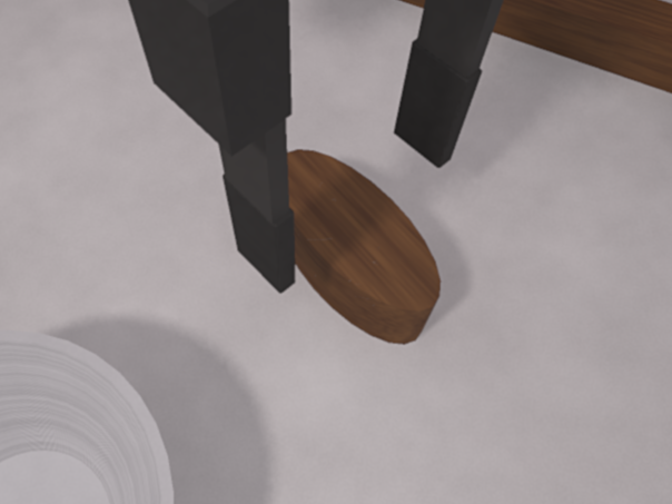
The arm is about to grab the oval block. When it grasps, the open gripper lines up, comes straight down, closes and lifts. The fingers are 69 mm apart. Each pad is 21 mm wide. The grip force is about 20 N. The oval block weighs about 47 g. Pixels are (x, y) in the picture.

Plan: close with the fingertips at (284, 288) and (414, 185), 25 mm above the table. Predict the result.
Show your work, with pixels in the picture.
Way in: clear.
The fingers overlap it by 7 mm from their tips.
Width at the pads: 36 mm
Once gripped, the pads press on it head-on.
Weight: about 47 g
Center of mass: (350, 246), 0 mm horizontally from the middle of where it's gripped
The pads can hold that.
Answer: It's held firmly, and lifts cleanly.
